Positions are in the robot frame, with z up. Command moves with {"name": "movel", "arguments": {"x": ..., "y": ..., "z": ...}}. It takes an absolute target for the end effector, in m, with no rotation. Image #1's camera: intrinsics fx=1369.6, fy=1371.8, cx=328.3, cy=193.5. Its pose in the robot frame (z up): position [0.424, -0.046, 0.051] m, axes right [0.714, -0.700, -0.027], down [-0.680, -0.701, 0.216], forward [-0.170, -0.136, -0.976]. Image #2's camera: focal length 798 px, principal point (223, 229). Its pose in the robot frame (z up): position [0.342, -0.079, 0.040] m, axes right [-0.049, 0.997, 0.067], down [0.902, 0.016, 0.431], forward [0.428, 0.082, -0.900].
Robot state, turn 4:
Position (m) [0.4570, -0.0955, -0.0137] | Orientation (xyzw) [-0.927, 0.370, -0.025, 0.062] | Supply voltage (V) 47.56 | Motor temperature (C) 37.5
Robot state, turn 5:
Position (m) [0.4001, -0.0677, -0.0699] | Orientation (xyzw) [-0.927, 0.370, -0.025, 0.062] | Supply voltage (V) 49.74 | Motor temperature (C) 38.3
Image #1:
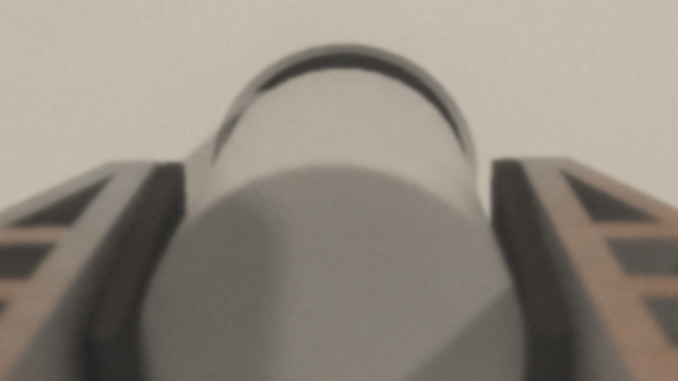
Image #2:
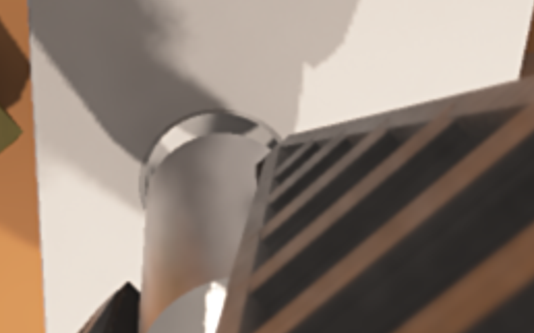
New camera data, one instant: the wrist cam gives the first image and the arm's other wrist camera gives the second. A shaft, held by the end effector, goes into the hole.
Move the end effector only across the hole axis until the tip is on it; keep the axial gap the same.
{"name": "movel", "arguments": {"x": 0.4002, "y": -0.0677, "z": -0.0699}}
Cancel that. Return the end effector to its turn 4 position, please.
{"name": "movel", "arguments": {"x": 0.4570, "y": -0.0955, "z": -0.0137}}
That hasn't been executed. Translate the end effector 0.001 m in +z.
{"name": "movel", "arguments": {"x": 0.4001, "y": -0.0677, "z": -0.0689}}
